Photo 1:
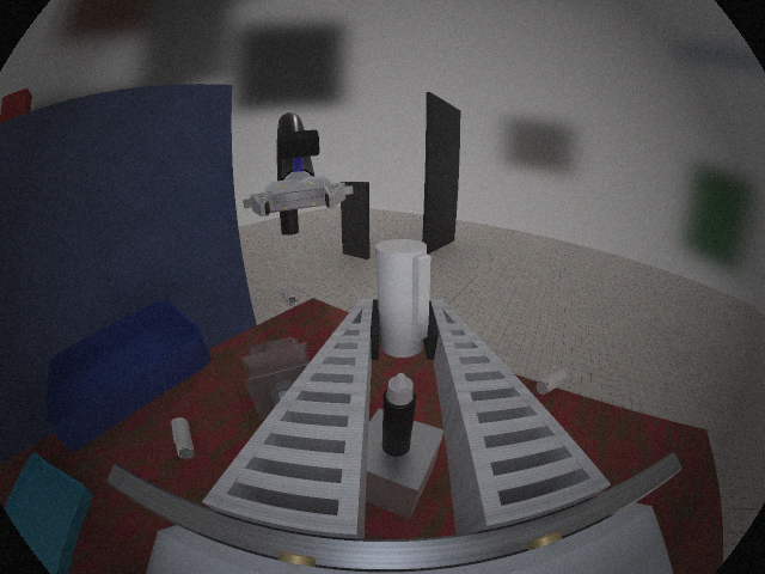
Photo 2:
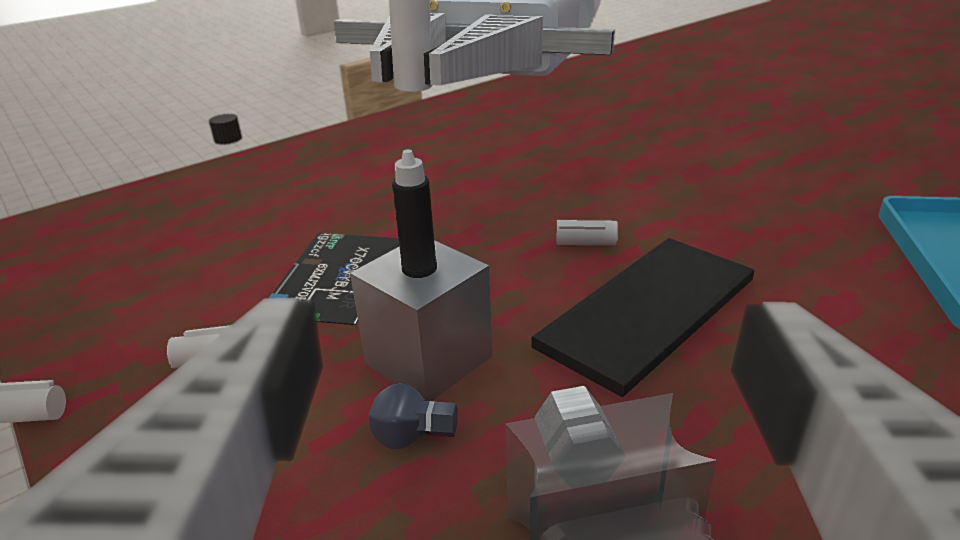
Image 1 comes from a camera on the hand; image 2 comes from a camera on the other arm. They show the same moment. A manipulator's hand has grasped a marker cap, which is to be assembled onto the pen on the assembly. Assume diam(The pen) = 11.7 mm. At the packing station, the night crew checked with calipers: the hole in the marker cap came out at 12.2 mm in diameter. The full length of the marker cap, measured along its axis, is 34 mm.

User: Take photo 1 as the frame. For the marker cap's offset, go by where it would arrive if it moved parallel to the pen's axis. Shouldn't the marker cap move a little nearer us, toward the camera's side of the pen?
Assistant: No
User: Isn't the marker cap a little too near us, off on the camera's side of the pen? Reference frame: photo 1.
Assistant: Yes
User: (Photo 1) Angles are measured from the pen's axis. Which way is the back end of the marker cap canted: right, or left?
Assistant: It's canted left.
